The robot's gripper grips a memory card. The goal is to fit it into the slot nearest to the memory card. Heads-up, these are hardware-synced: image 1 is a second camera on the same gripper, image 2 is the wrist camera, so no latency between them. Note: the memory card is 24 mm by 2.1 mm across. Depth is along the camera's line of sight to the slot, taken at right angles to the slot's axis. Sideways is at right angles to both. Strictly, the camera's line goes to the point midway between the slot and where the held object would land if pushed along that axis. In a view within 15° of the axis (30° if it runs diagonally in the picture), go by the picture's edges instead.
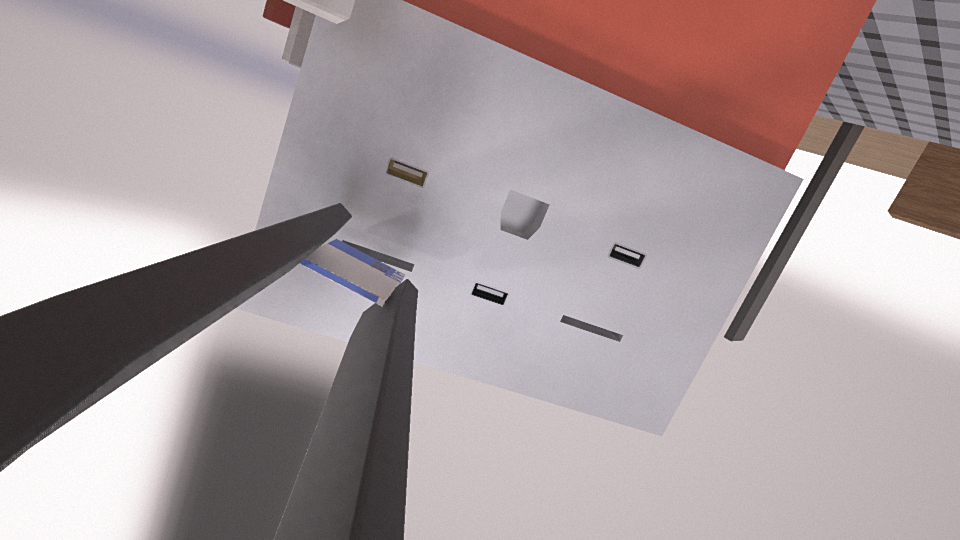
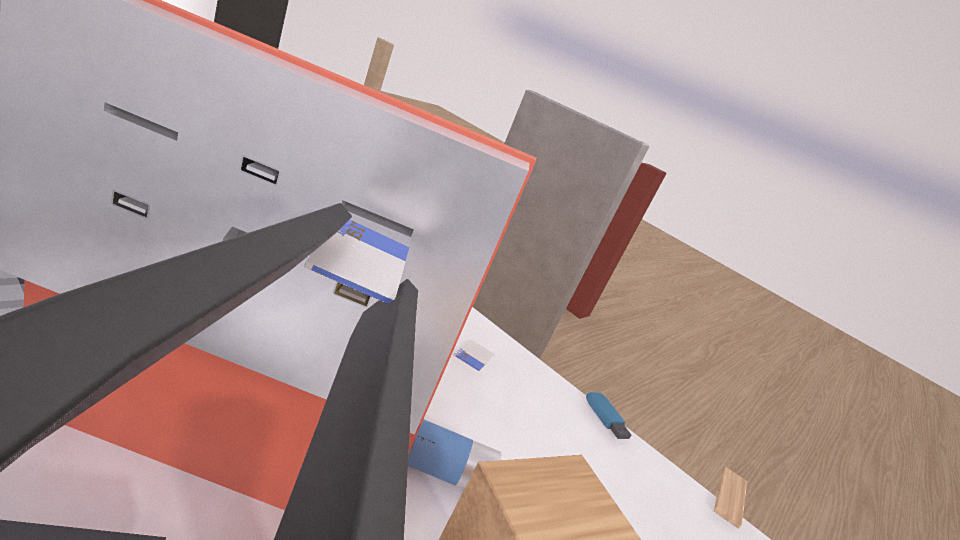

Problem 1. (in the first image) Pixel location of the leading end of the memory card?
(369, 259)
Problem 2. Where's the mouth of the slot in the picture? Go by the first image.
(377, 256)
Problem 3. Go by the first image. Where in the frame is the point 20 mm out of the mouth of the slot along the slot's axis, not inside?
(372, 275)
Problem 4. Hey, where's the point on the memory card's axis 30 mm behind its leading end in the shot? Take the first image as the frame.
(344, 280)
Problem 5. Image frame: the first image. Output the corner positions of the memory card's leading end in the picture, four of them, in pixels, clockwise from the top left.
(336, 238), (405, 274), (402, 280), (334, 244)
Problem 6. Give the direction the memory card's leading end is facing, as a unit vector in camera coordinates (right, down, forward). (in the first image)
[0.01, -0.20, 0.98]
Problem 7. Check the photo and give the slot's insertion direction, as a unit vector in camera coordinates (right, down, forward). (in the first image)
[-0.10, -0.30, 0.95]
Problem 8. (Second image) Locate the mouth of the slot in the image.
(376, 218)
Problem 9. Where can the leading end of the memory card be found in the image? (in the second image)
(372, 233)
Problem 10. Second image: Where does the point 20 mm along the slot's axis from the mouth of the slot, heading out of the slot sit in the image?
(356, 237)
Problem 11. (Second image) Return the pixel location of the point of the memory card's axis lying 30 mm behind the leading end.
(351, 280)
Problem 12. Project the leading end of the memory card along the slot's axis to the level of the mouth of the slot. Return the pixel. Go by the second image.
(381, 224)
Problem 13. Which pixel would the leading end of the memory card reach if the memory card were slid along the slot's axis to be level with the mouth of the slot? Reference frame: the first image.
(372, 251)
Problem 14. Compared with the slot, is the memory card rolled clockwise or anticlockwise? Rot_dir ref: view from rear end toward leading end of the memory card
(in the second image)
clockwise
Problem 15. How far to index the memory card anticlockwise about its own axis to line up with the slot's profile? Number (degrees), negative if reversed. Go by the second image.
7.1
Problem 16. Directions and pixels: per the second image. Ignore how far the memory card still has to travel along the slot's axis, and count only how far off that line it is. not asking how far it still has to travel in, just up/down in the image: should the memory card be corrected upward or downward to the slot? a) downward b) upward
b
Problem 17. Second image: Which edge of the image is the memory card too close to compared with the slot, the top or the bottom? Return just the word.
bottom
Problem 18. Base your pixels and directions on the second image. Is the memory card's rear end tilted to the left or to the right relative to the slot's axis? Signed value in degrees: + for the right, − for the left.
6.5
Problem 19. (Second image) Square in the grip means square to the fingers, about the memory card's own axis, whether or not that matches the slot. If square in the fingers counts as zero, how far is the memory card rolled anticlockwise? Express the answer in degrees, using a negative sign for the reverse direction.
23.3
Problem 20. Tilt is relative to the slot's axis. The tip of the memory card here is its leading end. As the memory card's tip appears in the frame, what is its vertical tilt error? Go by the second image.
Tip tilted up
